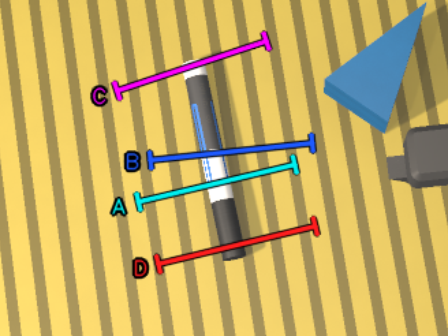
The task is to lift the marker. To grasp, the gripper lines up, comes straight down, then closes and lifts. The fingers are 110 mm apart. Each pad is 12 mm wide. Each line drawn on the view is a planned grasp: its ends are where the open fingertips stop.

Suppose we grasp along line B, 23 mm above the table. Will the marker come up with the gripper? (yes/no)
no
